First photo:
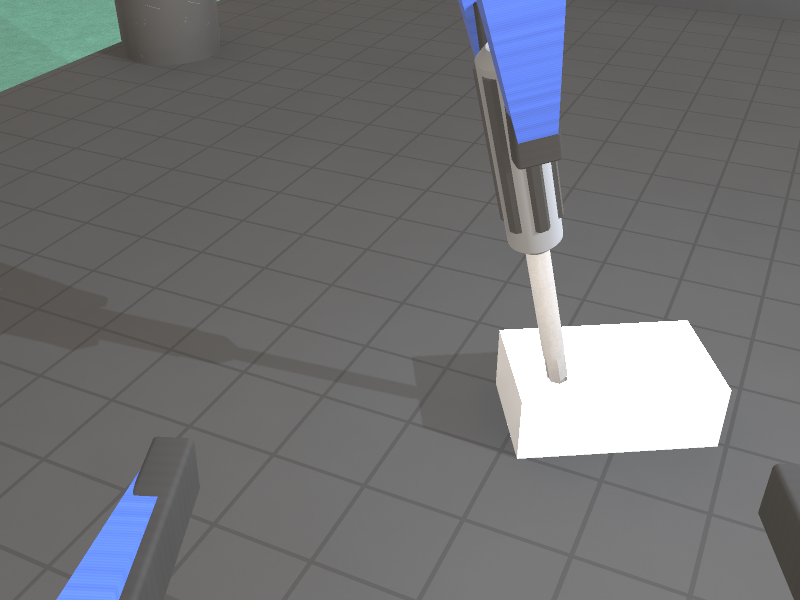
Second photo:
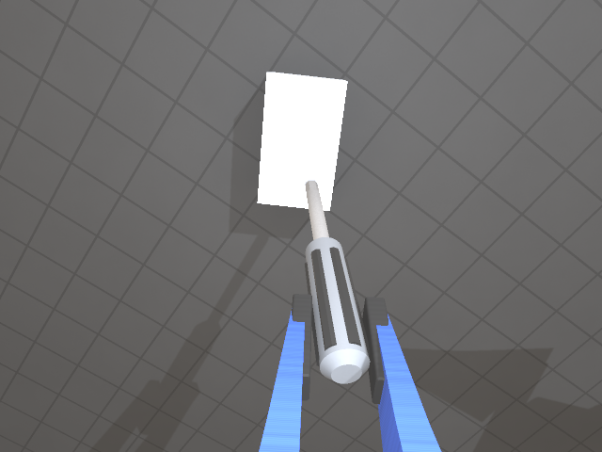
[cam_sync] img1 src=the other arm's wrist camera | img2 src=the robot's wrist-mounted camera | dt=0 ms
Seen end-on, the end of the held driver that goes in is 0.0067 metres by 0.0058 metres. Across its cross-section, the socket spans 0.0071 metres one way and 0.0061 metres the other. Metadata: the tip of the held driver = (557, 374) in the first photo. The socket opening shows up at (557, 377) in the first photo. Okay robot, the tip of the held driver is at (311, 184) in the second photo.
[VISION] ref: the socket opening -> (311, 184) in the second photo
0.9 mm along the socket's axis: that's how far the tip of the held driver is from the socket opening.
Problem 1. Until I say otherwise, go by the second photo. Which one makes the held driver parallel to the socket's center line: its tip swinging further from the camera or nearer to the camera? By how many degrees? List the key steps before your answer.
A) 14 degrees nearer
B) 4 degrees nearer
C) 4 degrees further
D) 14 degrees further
Tip at (311, 184)
50 mm back along its center line: (322, 243)
If it were straight, that would be at (310, 217)
The difference has a component of 27.1 px further from the camera
At about 2.29 px/mm, that's 27.1 / 2.29 = 11.8 mm
Its back end leans asin(11.8 / 50) = 14° that way, so its tip points nearer to the camera
=> D
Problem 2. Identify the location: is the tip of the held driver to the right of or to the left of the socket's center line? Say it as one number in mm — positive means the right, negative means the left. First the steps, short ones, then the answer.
Tip at (311, 184), socket at (311, 184)
Gap along the axis ≈ 0.9 mm
Pushed straight in, it lands at (311, 184)
Its miss has a component of 0.0 px to the right
Scale that way ≈ 1.94 px/mm
Offset = 0.0 / 1.94 = 0.0 mm
=> 0.0
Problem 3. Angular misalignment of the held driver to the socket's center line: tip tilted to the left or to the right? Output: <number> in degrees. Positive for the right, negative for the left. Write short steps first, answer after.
Tip at (311, 184)
50 mm back along its center line: (322, 243)
If it were straight, that would be at (310, 217)
The difference has a component of 13.1 px to the right
At about 2.46 px/mm, that's 13.1 / 2.46 = 5.3 mm
Its back end leans asin(5.3 / 50) = 6° that way, so its tip points to the left
=> -6
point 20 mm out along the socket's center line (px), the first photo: (563, 324)
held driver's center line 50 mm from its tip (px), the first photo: (537, 251)
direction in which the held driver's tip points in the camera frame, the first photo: [0.22, 0.73, 0.65]
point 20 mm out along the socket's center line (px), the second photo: (310, 195)
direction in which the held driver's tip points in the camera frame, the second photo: [-0.07, -0.57, 0.82]
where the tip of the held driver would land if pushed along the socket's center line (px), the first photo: (556, 377)
